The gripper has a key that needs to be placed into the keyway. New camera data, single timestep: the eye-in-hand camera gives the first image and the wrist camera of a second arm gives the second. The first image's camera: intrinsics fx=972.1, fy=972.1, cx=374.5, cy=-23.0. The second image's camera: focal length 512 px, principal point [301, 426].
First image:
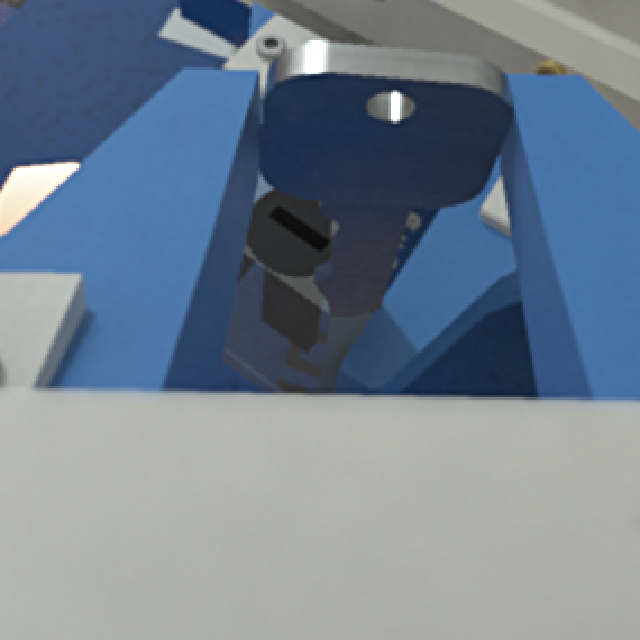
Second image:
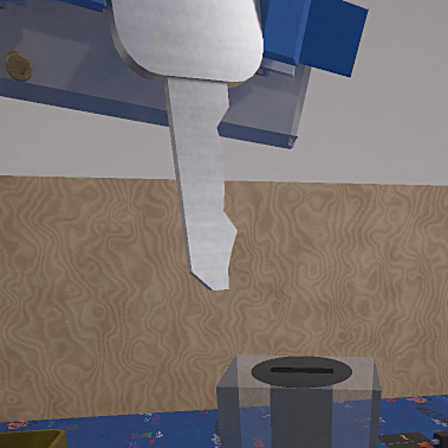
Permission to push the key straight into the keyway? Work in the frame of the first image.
No. Tilt the key's rear end 6° away from the camera, pivoting on its tip. Roll it 34° clockwise, as seen from its rear end. Move the key 6.5 mm left and 16.3 mm away from the camera. Then push it straight in.
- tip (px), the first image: [340, 308]
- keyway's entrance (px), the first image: [299, 228]
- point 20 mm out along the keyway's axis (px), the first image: [309, 136]
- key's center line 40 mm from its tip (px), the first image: [383, 124]
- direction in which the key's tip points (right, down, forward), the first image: [-0.12, 0.66, 0.75]
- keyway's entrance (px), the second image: [301, 370]
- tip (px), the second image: [219, 289]
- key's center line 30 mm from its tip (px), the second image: [193, 67]
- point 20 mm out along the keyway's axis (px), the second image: [301, 222]
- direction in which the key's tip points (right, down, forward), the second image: [0.06, 0.94, 0.32]
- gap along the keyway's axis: 9.6 mm
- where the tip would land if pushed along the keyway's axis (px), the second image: [222, 348]
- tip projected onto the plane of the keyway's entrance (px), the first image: [333, 348]
